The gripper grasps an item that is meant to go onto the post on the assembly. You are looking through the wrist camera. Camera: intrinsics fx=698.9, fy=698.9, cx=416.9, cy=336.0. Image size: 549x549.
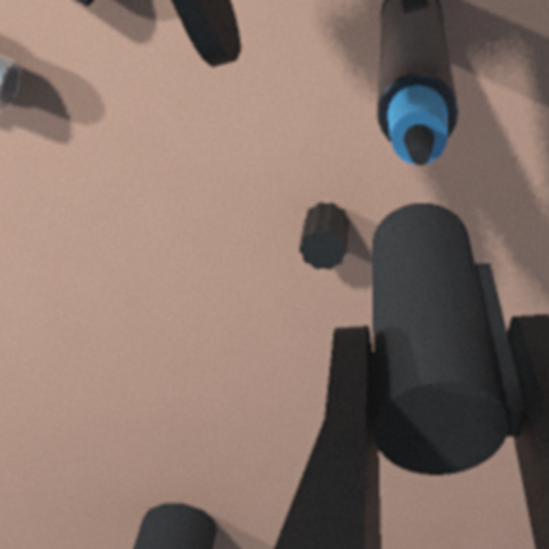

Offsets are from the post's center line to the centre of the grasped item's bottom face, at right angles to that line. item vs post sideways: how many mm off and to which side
0.9 mm, left
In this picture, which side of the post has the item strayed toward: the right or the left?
It has strayed toward the left.
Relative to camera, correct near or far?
Near
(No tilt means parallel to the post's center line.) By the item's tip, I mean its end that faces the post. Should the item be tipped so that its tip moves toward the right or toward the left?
Its tip should move toward the right.
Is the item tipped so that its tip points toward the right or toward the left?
Its tip points toward the left.
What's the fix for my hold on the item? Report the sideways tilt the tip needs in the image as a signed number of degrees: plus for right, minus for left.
2°
